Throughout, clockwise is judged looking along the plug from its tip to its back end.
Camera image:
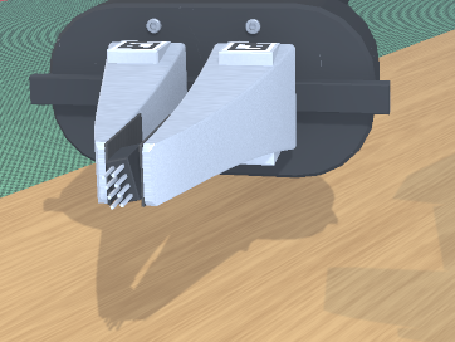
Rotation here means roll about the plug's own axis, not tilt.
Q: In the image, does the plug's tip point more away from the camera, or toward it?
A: Toward
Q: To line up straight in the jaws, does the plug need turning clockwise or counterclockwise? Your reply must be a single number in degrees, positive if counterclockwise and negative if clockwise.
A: -14
